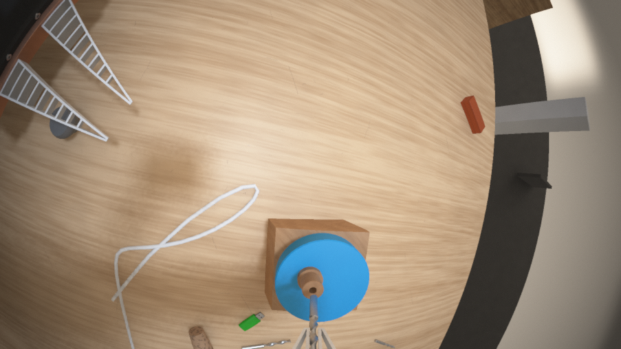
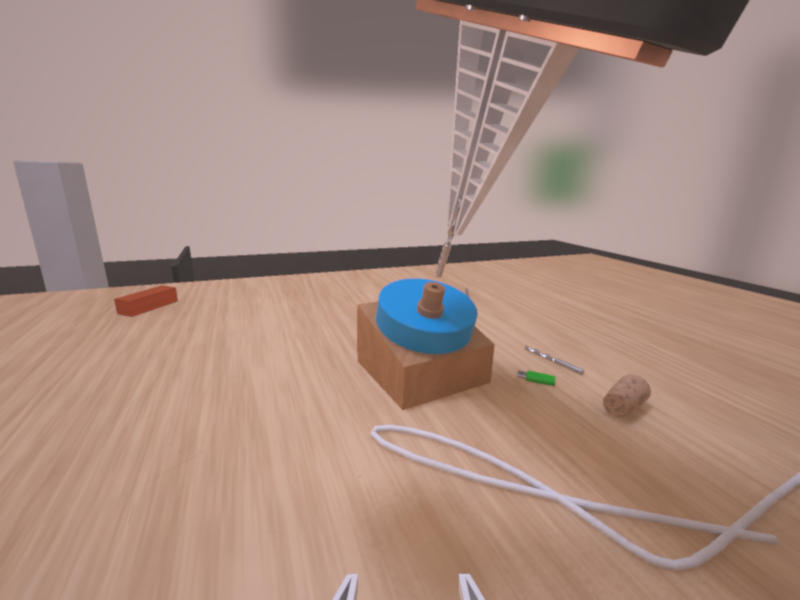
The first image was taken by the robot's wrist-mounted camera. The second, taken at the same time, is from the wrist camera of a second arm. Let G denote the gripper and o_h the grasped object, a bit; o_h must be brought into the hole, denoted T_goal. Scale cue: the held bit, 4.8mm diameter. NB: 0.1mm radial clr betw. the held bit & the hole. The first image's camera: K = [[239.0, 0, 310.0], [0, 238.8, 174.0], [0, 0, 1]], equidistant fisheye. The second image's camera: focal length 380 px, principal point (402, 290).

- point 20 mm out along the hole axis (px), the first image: (317, 306)
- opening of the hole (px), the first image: (313, 290)
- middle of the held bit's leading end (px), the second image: (438, 275)
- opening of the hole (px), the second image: (434, 286)
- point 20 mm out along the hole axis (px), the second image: (440, 260)
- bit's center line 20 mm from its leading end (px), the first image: (313, 314)
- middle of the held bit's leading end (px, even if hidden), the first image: (313, 297)
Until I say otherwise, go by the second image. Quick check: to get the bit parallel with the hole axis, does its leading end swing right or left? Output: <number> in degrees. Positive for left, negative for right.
-4
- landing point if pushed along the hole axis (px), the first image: (311, 290)
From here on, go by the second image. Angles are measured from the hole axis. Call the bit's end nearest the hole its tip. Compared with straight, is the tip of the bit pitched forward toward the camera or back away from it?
The tip is pitched back away from the camera.
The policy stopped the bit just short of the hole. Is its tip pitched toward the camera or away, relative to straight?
Its tip is pitched away from the camera.
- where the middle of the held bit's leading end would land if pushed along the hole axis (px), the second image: (435, 287)
